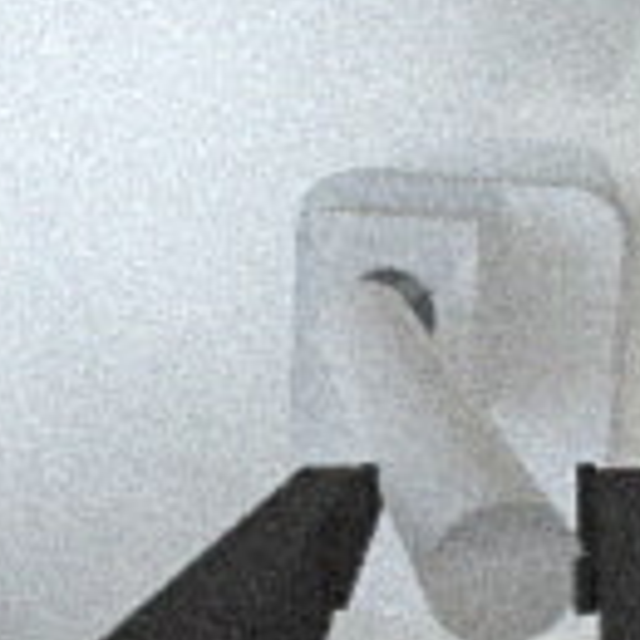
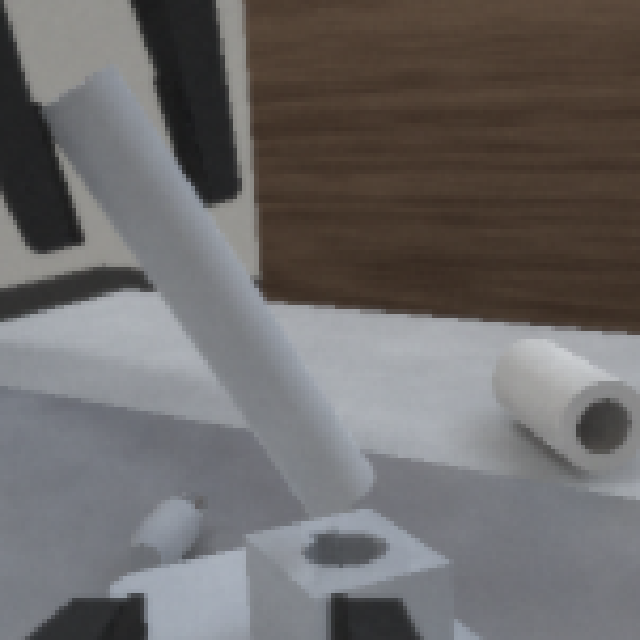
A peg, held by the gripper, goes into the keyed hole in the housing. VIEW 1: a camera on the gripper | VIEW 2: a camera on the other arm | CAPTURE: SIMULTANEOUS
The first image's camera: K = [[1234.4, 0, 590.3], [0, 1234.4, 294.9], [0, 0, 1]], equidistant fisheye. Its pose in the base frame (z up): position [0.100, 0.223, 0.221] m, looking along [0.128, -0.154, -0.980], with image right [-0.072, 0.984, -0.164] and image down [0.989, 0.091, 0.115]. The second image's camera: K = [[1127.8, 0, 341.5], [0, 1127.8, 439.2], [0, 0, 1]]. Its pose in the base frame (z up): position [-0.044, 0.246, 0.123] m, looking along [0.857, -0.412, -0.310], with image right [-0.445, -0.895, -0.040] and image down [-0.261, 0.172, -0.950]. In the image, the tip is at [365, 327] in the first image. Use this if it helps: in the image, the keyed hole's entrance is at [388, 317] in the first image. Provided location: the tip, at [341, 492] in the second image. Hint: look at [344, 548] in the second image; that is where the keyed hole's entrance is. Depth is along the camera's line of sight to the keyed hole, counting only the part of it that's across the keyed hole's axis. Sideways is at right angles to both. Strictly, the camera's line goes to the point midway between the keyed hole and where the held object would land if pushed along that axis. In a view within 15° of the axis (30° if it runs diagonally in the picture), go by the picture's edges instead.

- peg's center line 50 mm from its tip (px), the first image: [430, 445]
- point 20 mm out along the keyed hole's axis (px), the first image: [343, 336]
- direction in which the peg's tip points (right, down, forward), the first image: [-0.31, -0.24, 0.92]
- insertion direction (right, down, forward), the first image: [0.16, -0.11, 0.98]
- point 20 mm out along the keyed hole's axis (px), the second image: [339, 446]
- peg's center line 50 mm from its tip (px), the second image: [190, 264]
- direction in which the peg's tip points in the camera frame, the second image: [0.50, 0.78, 0.39]
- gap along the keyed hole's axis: 11.2 mm
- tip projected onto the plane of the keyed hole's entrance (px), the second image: [343, 548]
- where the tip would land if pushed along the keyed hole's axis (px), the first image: [389, 317]
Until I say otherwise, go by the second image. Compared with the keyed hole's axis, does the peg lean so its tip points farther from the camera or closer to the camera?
farther
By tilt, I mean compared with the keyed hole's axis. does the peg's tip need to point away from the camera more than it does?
no
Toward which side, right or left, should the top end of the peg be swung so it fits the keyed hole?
right
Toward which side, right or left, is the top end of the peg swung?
left
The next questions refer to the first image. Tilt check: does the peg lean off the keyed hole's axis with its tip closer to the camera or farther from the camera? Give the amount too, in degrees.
farther, 24°
